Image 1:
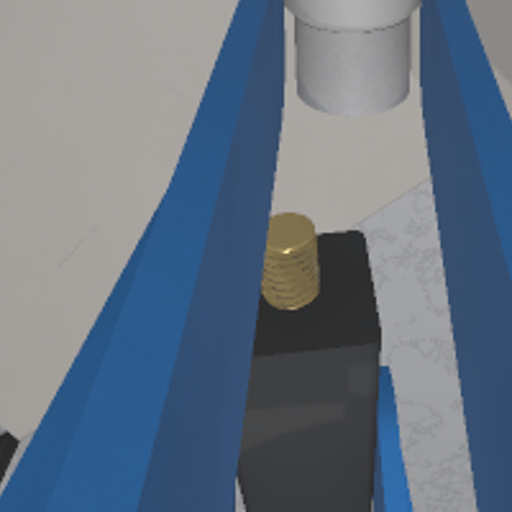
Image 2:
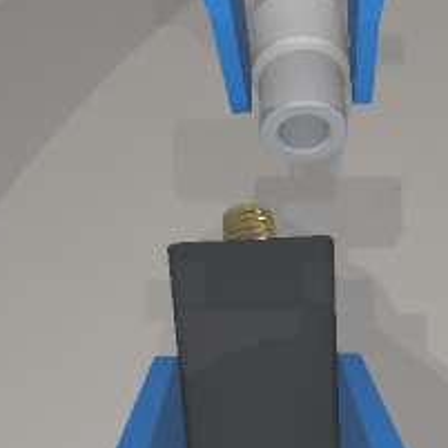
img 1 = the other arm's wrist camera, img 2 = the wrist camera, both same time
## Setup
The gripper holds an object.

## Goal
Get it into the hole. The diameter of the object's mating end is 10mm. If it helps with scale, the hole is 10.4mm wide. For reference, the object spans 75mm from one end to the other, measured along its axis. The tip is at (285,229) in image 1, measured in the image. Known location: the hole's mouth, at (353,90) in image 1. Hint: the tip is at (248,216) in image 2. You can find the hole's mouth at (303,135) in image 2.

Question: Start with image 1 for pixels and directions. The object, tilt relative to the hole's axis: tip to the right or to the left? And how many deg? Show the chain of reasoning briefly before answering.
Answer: Tip at (285,229)
50 mm back along its center line: (305,441)
If it were straight, that would be at (296,455)
The difference has a component of 9.9 px to the right
At about 5.35 px/mm, that's 9.9 / 5.35 = 1.9 mm
Its rear end leans asin(1.9 / 50) = 2° that way, so its tip points to the left
Answer: Left, 2°
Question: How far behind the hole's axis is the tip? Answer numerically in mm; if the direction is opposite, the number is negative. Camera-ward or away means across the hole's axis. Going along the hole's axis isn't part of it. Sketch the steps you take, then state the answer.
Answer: Image 1: tip at (285,229), hole at (353,90)
Image 2: tip at (248,216), hole at (303,135)
Let g be the gap along the axis, d the offset away from image 1's camera, and s the offset to the right in image 1
s ≈ -11.6 mm
In image 1 it looks 22.6 mm out along the axis: 0.9 g - 0.44 d - 0.02 s = 22.6
In image 2 it looks 13.8 mm out along the axis: 0.76 g + 0.65 d + 0.03 s = 13.8
Solving: g = 22.6 mm, d = -4.6 mm
Answer: -4.6
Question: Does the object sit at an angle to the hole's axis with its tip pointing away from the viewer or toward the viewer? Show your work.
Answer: Tip at (285,229)
50 mm back along its center line: (305,441)
If it were straight, that would be at (296,455)
The difference has a component of 12.7 px away from the viewer
At about 4.44 px/mm, that's 12.7 / 4.44 = 2.9 mm
Its rear end leans asin(2.9 / 50) = 3° that way, so its tip points toward the viewer
Answer: Toward
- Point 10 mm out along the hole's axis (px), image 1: (353,145)
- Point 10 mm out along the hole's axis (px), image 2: (306,175)
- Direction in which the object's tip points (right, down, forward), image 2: [-0.07, -0.95, 0.32]
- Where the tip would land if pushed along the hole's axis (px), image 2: (246,121)
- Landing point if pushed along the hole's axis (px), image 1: (280,106)
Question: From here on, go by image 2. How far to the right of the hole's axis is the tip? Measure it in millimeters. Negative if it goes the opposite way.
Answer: -11.6
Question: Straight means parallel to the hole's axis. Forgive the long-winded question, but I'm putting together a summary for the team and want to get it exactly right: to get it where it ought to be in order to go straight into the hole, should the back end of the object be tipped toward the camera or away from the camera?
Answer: Toward
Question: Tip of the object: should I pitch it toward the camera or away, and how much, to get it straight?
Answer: Away, 3°
